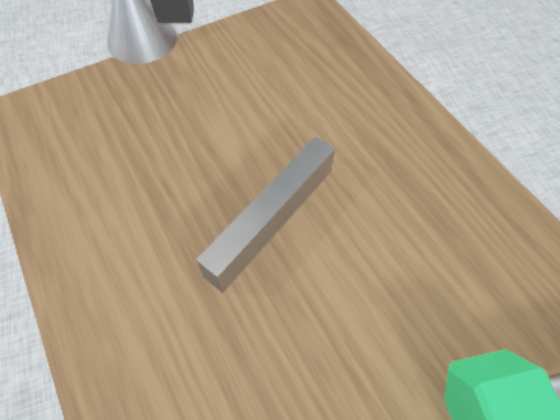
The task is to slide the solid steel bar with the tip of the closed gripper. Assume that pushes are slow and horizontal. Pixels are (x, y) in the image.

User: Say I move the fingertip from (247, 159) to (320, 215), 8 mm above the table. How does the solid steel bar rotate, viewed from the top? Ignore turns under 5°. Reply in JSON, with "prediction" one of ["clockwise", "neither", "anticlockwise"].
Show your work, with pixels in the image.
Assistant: In the image, it goes mostly right.
The center of mass is at (271, 210). Projected to the push's height, it's at (271, 215).
The push's line passes above the center of mass.
Pushing right, above the center of mass, turns it clockwise.
Answer: {"prediction": "clockwise"}
